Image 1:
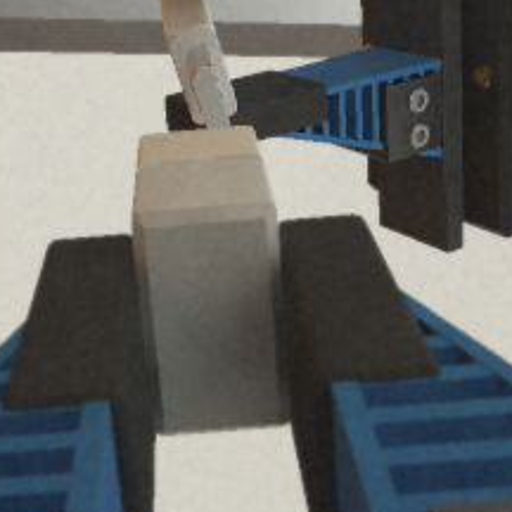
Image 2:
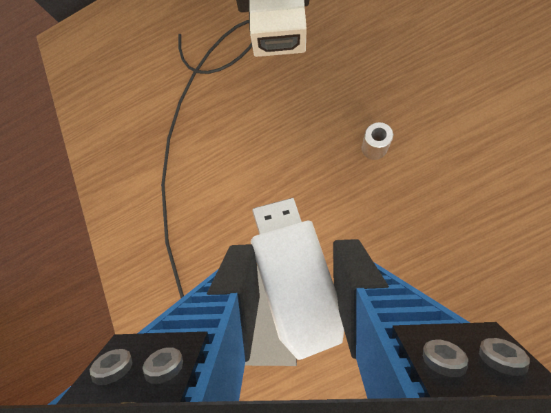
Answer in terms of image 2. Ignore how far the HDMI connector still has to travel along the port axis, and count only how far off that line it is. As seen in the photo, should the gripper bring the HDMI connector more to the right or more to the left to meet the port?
It should bring it more to the right.
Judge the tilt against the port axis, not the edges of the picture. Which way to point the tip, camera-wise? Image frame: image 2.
Away from the camera.
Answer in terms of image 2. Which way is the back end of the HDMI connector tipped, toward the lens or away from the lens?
Away from the lens
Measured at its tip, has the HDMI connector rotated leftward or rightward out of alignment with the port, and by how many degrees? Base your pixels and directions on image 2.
Leftward, 15°
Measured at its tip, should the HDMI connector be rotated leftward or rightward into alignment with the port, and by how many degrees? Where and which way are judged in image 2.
Rightward, 15°
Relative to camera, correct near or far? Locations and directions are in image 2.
Far
